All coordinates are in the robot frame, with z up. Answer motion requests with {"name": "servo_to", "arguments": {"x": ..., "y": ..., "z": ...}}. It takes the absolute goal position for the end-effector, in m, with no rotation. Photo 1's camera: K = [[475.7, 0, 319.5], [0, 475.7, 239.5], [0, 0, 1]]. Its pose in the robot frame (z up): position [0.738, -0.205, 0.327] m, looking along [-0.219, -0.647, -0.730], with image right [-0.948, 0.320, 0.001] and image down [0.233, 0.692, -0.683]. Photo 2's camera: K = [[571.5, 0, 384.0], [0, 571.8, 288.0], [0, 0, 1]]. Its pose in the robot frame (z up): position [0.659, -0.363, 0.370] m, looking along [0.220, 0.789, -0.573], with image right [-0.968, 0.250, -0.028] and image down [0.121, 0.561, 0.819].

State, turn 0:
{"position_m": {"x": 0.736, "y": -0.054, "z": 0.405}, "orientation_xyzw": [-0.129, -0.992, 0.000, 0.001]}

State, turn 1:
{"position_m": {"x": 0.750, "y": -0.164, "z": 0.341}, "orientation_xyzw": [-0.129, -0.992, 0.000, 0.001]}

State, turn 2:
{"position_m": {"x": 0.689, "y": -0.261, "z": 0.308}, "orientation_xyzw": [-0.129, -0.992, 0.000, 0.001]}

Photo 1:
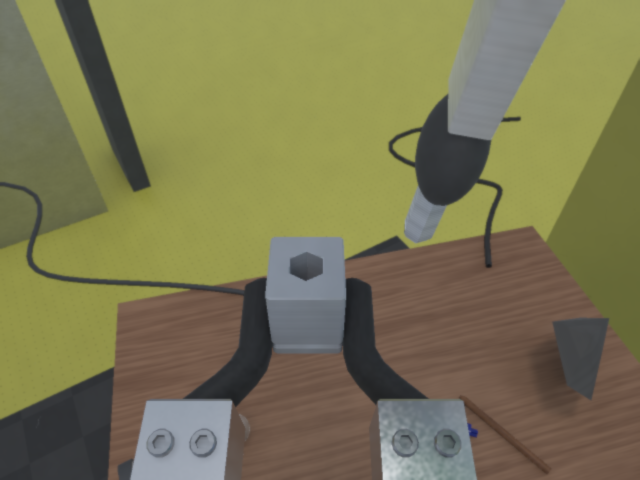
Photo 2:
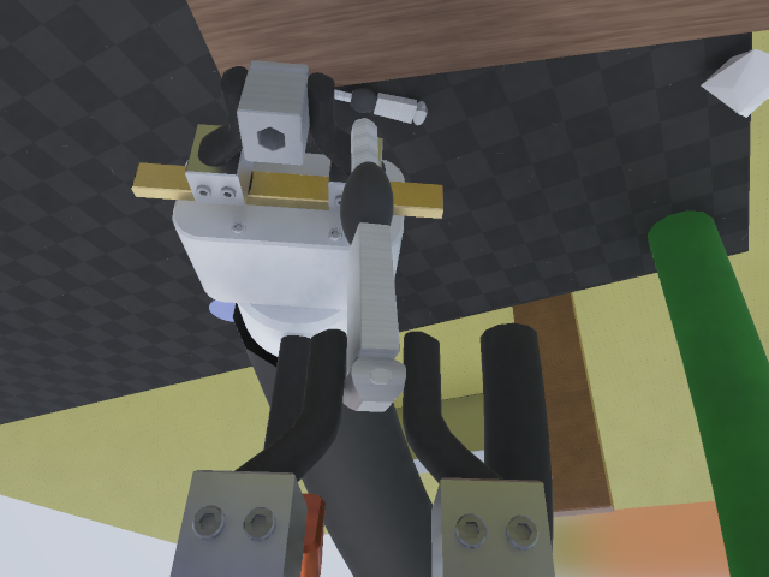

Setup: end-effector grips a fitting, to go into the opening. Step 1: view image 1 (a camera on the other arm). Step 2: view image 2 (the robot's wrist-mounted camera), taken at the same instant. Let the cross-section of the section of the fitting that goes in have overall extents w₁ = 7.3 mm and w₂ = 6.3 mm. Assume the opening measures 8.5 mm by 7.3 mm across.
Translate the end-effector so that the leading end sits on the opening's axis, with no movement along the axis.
{"name": "servo_to", "arguments": {"x": 0.715, "y": -0.261, "z": 0.308}}

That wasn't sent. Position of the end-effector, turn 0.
{"x": 0.736, "y": -0.054, "z": 0.405}

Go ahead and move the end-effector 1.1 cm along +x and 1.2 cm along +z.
{"name": "servo_to", "arguments": {"x": 0.700, "y": -0.261, "z": 0.320}}

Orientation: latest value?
[-0.129, -0.992, 0.000, 0.001]
